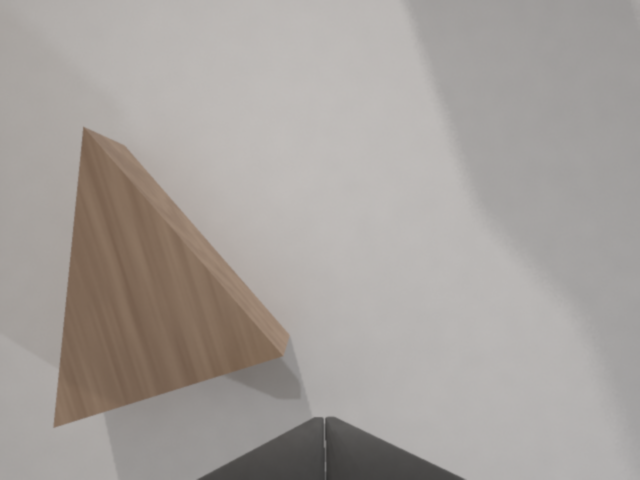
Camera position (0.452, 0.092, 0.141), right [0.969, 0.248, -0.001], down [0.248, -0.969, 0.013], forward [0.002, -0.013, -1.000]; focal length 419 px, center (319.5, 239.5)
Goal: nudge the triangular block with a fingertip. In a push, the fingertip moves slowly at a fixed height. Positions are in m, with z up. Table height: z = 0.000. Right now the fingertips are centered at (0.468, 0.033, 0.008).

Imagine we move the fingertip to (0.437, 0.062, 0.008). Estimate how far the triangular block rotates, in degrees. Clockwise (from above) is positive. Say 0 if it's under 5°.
-21
